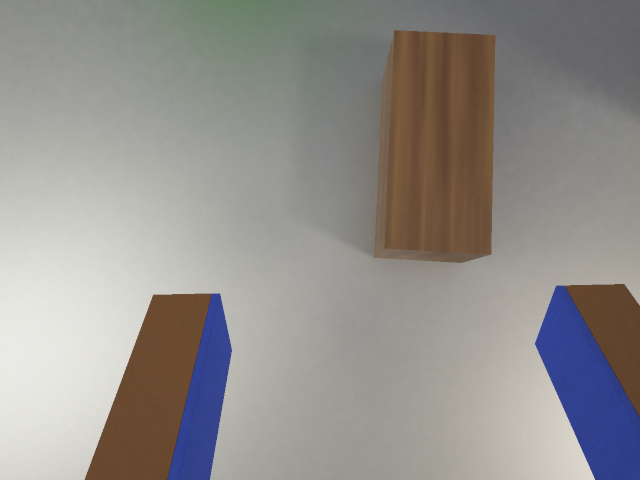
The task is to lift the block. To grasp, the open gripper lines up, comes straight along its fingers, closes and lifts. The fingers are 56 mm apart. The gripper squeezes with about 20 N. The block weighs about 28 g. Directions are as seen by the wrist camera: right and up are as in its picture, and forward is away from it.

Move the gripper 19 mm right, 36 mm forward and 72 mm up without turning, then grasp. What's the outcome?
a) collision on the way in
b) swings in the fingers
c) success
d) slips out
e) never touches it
e

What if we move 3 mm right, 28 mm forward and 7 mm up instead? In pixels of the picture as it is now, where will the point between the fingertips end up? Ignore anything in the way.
(382, 270)

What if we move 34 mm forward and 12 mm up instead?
(366, 246)

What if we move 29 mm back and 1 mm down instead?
(416, 366)

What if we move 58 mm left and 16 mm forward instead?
(94, 306)

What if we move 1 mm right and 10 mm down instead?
(389, 374)
